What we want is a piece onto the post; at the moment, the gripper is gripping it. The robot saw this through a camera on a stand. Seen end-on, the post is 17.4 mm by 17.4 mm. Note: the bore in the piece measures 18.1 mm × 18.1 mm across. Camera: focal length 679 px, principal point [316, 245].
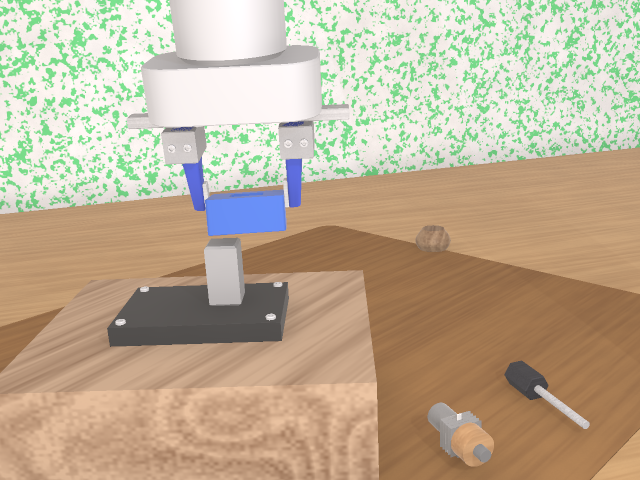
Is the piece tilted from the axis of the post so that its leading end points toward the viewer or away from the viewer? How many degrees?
Toward, 8 degrees

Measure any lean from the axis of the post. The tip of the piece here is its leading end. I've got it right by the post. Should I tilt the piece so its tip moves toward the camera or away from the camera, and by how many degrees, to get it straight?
Tip away from the camera, 8°

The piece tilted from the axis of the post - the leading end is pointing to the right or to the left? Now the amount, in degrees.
0 degrees

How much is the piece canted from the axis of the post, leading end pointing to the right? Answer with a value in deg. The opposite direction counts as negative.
0

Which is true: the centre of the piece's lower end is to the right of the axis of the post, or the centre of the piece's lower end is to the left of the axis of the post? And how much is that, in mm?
Right, 15.2 mm

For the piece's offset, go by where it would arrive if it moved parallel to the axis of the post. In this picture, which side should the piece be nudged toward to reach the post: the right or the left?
It should be nudged toward the left.

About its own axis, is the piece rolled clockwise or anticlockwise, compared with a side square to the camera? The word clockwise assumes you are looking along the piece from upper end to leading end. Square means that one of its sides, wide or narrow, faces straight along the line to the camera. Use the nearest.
Clockwise

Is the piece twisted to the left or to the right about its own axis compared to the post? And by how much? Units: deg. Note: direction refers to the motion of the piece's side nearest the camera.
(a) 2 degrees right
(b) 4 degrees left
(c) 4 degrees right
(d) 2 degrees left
c

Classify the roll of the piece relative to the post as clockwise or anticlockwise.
Anticlockwise

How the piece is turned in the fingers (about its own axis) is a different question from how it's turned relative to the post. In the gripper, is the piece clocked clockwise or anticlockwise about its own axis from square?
Anticlockwise
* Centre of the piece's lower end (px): [249, 228]
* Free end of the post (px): [222, 242]
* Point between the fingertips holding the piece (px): [247, 207]
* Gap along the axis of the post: 5.4 mm
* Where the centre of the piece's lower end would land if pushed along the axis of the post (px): [250, 237]
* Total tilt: 8 degrees
